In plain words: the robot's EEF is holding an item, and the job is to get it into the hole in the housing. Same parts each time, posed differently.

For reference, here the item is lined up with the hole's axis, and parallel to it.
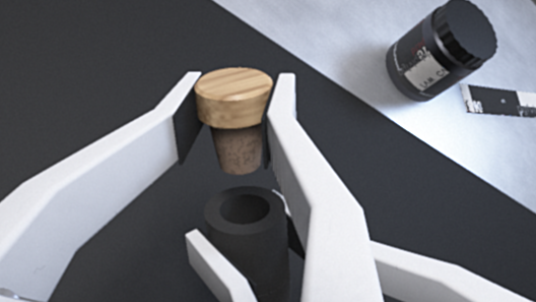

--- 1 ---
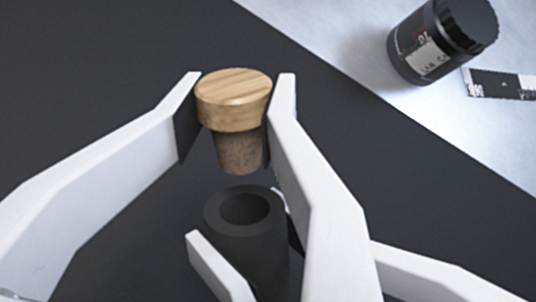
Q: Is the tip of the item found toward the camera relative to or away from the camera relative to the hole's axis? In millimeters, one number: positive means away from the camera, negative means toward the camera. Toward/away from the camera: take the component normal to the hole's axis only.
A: 3
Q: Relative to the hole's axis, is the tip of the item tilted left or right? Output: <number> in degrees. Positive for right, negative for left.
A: 0
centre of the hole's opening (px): (244, 208)
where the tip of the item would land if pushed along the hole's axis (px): (245, 204)
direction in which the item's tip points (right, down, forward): [-0.02, 0.92, 0.40]

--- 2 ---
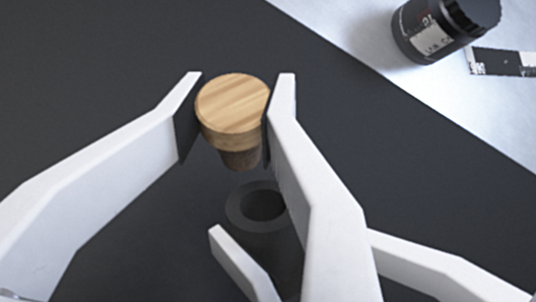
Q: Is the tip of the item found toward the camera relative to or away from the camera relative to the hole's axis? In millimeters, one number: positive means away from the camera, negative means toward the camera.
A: 2
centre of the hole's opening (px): (263, 204)
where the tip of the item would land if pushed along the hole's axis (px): (247, 203)
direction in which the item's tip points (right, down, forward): [-0.08, 0.71, 0.70]

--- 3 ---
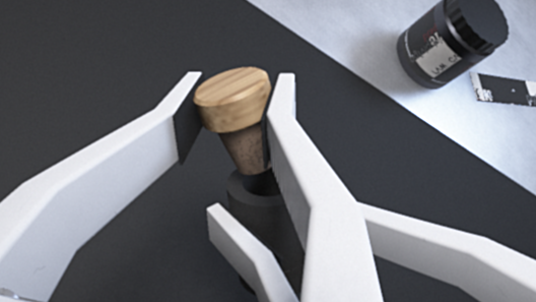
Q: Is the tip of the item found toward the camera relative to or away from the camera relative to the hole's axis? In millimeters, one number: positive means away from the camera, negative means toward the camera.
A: -1
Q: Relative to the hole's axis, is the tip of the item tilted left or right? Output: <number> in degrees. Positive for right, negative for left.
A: 14
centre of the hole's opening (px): (268, 181)
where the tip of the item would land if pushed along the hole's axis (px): (258, 183)
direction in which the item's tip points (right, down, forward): [0.21, 0.90, 0.39]

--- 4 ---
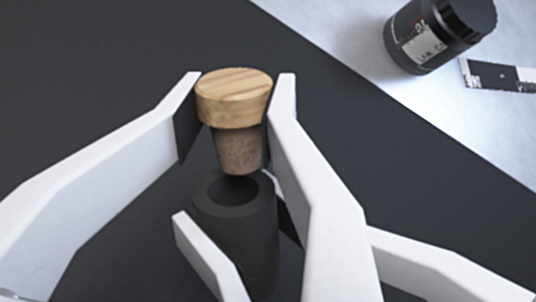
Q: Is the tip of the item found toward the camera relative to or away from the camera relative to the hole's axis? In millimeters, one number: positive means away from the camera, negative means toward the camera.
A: 2
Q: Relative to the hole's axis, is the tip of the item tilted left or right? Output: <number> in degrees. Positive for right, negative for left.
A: 0
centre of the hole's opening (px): (233, 189)
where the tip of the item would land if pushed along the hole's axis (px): (242, 185)
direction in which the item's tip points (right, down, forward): [-0.02, 0.93, 0.35]

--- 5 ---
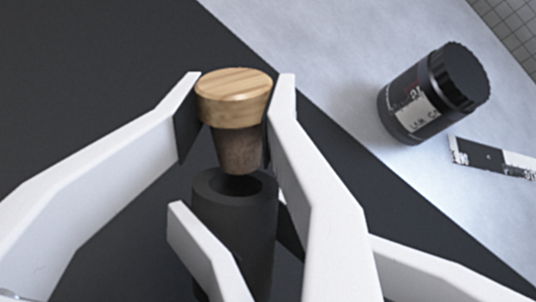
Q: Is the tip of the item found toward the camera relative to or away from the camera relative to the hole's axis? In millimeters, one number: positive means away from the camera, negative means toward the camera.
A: 5
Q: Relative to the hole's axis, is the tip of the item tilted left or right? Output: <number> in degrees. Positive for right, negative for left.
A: 8
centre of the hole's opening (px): (235, 184)
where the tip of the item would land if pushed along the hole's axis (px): (239, 177)
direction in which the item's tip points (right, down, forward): [-0.02, 0.93, 0.35]

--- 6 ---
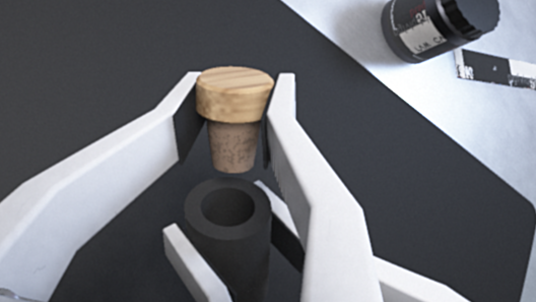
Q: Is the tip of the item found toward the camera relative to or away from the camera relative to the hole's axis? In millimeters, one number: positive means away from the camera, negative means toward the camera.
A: 9
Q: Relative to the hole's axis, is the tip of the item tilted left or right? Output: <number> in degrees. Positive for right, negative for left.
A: -1
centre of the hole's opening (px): (227, 206)
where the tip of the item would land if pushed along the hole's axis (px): (233, 185)
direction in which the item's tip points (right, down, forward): [-0.10, 0.96, 0.27]

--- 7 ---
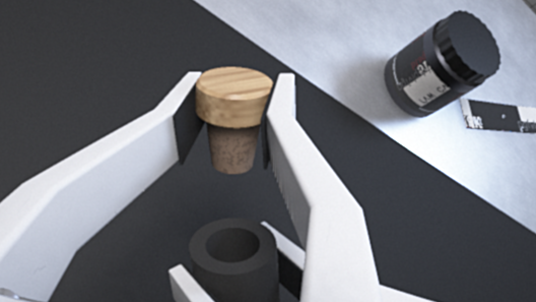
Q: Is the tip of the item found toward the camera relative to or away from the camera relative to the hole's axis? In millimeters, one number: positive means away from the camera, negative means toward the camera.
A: 16
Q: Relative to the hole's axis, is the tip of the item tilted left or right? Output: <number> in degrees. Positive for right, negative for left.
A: -5
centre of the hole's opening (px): (232, 244)
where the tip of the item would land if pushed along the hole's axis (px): (236, 213)
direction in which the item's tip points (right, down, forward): [-0.12, 0.94, 0.33]
